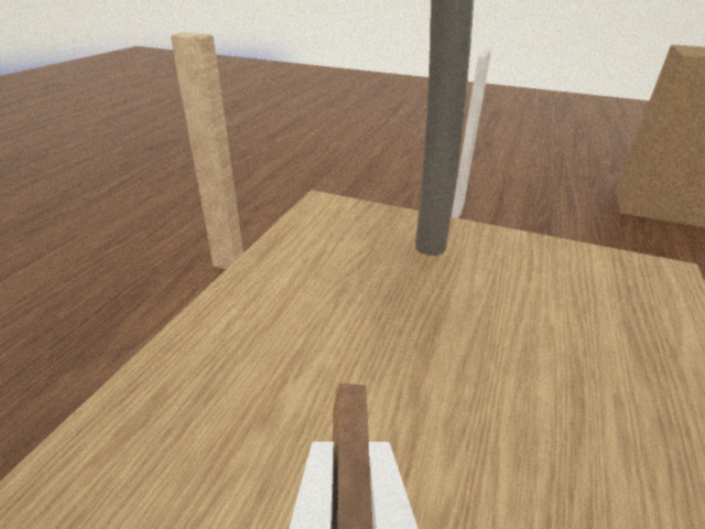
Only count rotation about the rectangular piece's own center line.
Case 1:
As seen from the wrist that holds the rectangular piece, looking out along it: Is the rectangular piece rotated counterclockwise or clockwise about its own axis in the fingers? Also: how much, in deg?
clockwise, 9°

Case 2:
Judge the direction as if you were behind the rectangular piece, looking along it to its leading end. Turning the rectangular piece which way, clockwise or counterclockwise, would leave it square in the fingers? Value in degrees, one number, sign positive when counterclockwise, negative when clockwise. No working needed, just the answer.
9
